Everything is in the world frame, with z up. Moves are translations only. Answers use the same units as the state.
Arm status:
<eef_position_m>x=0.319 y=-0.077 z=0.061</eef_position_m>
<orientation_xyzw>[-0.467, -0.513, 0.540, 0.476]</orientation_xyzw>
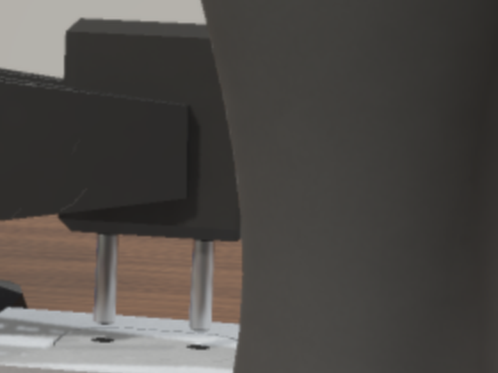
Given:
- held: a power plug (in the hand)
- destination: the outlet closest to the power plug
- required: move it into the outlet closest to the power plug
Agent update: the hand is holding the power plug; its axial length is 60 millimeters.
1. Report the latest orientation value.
[-0.467, -0.513, 0.540, 0.476]
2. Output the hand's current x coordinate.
0.319
